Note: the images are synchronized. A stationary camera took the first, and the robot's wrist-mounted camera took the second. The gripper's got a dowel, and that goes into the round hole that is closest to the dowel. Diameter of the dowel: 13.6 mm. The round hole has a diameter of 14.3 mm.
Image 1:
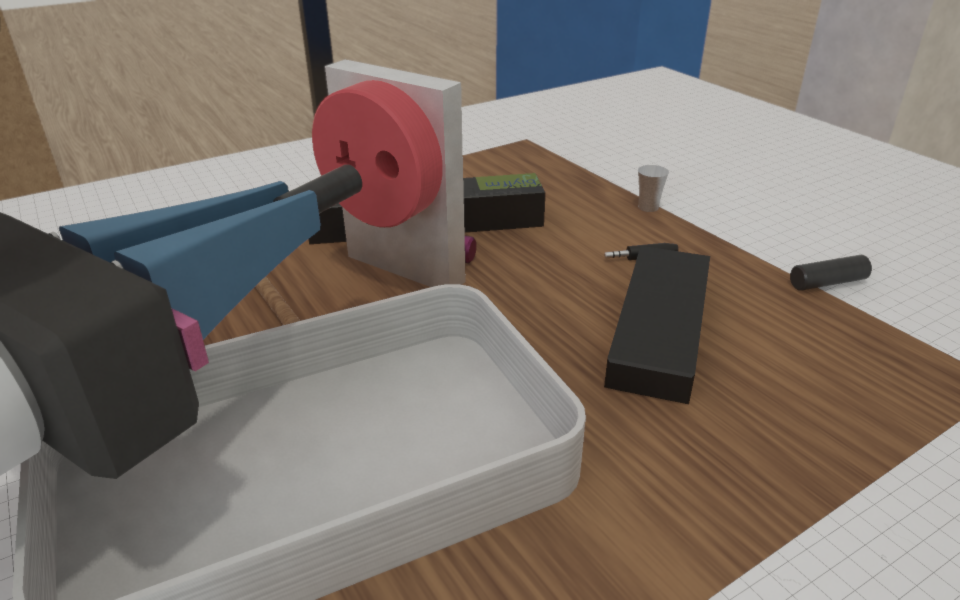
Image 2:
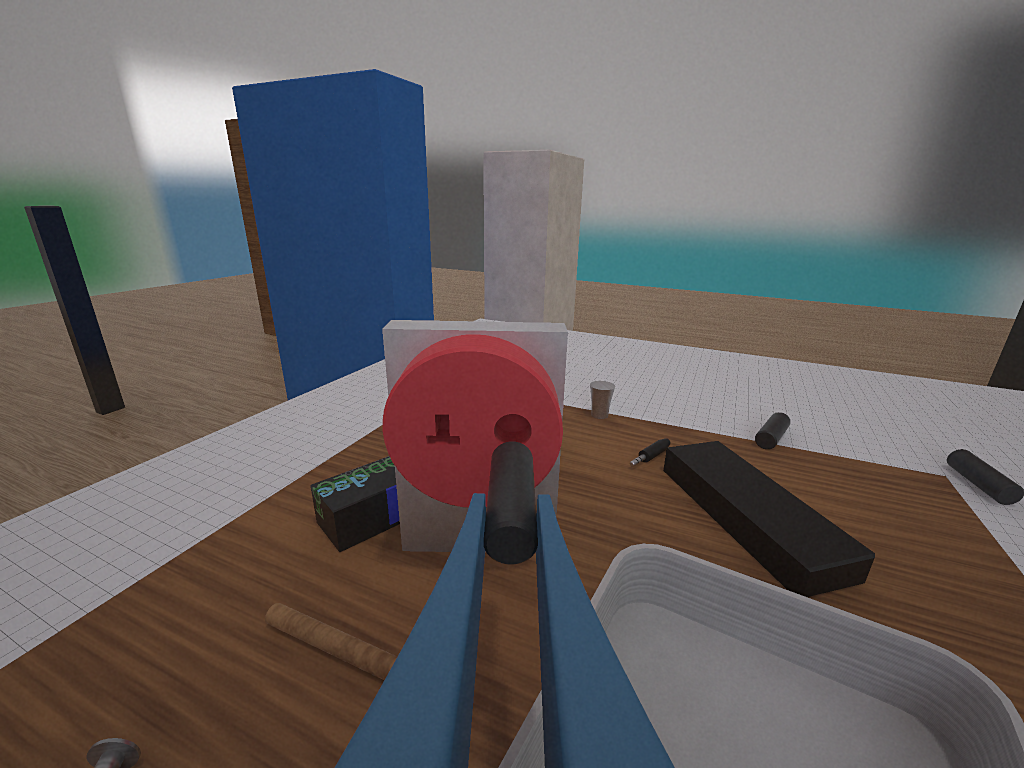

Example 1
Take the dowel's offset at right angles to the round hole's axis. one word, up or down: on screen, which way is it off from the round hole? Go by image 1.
up
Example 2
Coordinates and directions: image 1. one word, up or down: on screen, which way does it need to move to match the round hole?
down
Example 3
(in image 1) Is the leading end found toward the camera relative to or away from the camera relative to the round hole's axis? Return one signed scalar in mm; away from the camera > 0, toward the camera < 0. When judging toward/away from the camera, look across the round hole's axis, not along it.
-1
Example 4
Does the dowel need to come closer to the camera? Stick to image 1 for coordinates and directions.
No.
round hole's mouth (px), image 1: x=387, y=165
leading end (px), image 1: x=352, y=178
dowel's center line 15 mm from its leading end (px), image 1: x=328, y=190
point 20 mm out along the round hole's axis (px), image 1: x=358, y=180
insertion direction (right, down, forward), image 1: [0.56, -0.46, 0.69]
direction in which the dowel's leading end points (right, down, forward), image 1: [0.56, -0.46, 0.69]
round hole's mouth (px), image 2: x=512, y=431
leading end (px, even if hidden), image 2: x=512, y=458
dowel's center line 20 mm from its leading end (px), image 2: x=511, y=494
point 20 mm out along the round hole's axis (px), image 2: x=512, y=458
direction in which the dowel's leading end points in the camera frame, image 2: [0.01, -0.37, 0.93]
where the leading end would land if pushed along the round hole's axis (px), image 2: x=512, y=425
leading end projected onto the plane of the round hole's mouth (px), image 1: x=386, y=160
